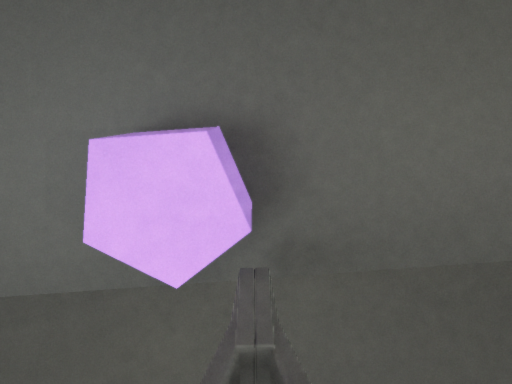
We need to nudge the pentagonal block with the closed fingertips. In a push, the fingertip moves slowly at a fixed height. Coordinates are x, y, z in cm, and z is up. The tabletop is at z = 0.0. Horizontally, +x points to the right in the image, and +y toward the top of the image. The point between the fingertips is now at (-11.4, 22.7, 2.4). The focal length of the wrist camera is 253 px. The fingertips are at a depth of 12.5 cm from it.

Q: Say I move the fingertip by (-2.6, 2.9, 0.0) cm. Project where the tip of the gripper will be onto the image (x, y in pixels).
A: (198, 231)

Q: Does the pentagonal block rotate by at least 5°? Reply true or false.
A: false

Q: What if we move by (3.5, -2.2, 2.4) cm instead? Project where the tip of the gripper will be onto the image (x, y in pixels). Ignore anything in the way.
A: (337, 364)
